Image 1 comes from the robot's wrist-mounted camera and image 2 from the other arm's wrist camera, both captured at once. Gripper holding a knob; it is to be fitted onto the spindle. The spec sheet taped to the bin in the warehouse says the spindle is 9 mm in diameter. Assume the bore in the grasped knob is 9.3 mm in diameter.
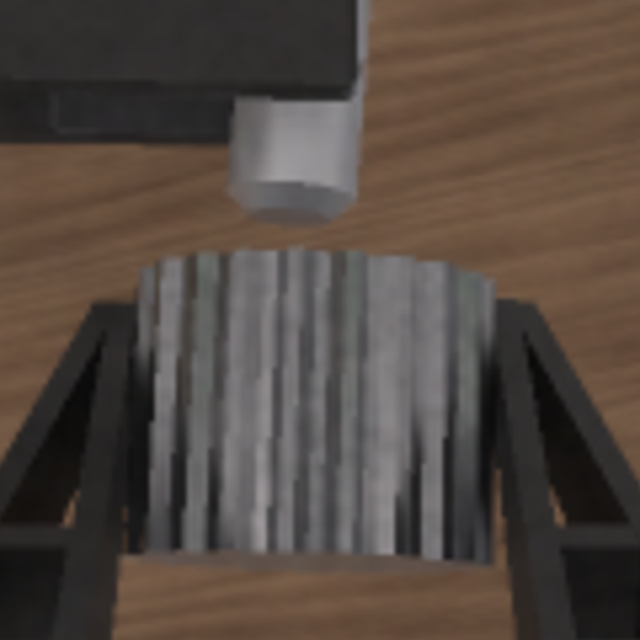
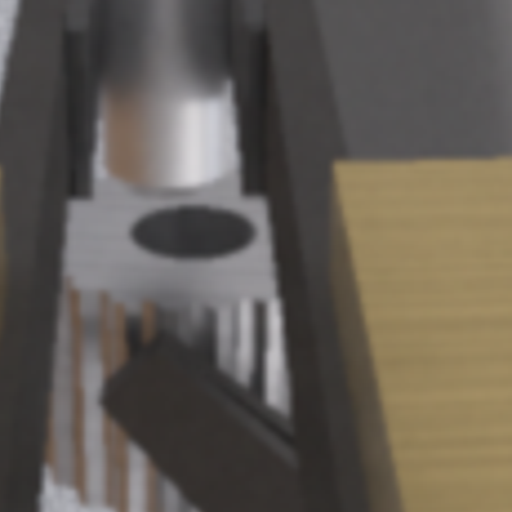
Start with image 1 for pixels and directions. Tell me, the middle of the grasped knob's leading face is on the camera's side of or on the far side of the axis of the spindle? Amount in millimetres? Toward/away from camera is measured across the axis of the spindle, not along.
Camera's side, 1.8 mm

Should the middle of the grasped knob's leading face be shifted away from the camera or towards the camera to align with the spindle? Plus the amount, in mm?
Away, 1.8 mm

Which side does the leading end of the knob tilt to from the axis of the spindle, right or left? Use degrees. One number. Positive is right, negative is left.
-3

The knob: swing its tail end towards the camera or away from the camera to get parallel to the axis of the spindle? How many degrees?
0°

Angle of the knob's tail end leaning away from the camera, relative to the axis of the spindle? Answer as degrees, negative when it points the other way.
0
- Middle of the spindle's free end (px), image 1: (289, 217)
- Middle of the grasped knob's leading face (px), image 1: (316, 282)
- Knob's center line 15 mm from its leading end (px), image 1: (309, 514)
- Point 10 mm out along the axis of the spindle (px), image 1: (276, 365)
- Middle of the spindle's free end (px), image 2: (165, 183)
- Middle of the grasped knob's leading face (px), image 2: (193, 232)
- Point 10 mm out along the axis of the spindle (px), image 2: (166, 311)
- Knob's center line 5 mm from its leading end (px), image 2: (193, 292)
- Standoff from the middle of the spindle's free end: 4.6 mm
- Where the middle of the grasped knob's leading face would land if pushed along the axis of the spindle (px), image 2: (193, 173)
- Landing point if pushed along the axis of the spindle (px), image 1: (322, 215)
